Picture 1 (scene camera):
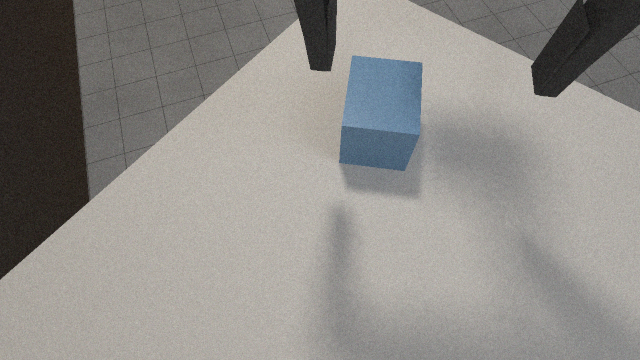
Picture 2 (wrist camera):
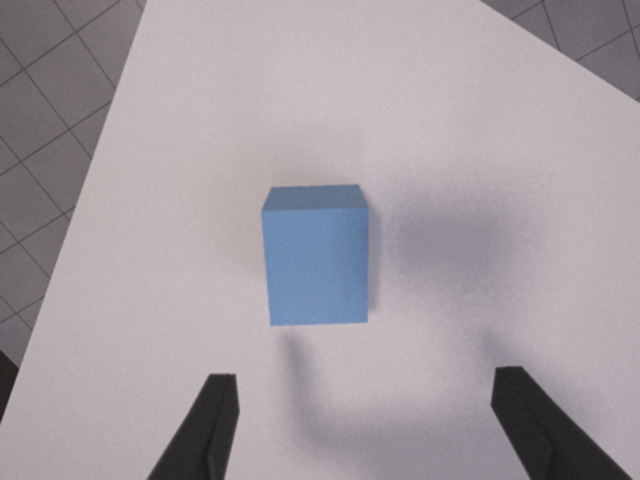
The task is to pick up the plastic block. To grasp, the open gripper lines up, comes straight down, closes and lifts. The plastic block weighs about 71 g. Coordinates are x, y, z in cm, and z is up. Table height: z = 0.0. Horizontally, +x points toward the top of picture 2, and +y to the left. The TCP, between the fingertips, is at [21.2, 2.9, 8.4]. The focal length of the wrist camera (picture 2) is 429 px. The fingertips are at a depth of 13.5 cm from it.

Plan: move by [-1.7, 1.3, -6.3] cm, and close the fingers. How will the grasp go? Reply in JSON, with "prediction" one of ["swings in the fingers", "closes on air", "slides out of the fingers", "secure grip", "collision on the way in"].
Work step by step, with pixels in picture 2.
Open fingertips: [235, 331] and [407, 326]
Their height above the table: 2.1 cm
Way in: clear.
Between the pads: nothing. They close 0.6 cm to the side of it.
Answer: {"prediction": "closes on air"}

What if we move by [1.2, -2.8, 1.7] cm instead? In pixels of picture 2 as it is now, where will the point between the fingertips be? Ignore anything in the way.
[478, 394]

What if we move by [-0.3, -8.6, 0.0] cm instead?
[633, 396]

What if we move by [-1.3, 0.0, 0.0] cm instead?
[363, 421]
